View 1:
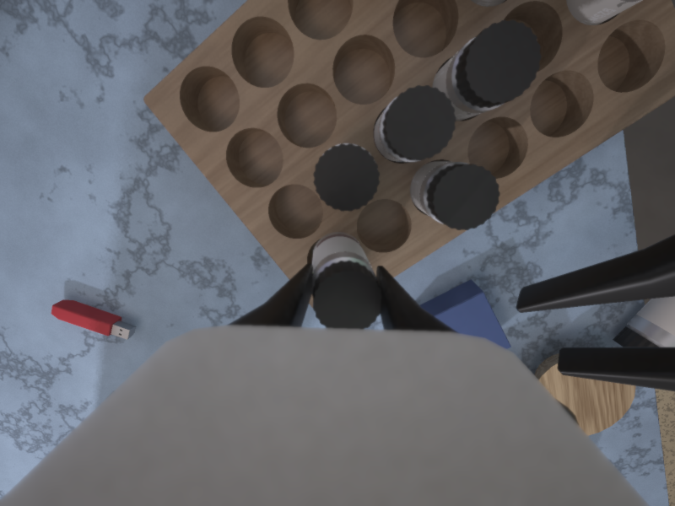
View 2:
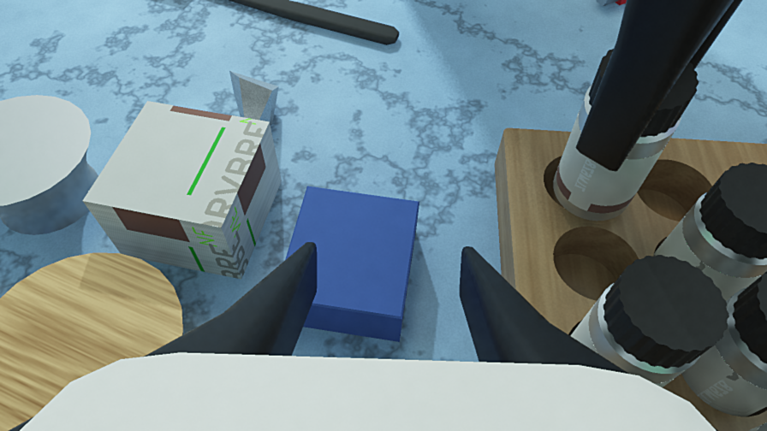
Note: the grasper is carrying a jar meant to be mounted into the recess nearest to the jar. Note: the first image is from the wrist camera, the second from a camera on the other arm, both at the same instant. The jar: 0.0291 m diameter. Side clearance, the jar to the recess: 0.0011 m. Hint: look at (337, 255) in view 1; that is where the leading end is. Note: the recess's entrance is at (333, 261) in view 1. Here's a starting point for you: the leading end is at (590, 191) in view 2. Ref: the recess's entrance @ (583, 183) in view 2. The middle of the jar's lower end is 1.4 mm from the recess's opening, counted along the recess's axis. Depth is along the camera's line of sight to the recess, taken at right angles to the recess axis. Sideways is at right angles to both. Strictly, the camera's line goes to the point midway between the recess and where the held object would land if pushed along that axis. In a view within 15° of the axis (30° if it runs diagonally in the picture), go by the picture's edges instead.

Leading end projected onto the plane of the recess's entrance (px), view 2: (589, 193)
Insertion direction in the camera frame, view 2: [-0.02, 0.57, 0.82]
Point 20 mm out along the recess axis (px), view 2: (600, 149)
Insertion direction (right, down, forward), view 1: [0.02, -0.28, 0.96]
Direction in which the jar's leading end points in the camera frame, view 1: [-0.08, -0.29, 0.95]
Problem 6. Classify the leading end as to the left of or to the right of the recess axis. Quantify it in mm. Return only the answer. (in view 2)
3.7 mm right
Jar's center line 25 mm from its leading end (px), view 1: (340, 270)
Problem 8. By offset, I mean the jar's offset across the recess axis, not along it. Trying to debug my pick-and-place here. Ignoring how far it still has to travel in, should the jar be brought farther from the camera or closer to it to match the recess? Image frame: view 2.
Farther
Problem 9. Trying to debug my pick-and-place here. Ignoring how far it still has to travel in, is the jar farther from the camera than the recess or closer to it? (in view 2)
Closer
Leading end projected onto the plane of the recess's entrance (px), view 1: (337, 254)
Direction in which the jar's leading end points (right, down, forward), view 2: [0.05, 0.50, 0.86]
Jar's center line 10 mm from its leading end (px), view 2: (597, 176)
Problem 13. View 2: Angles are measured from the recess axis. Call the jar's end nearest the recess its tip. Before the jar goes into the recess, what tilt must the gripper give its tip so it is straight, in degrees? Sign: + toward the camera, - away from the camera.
+6°
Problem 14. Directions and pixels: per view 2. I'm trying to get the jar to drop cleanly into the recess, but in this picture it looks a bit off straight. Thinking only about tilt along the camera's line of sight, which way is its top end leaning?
Toward the camera
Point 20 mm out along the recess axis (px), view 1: (331, 273)
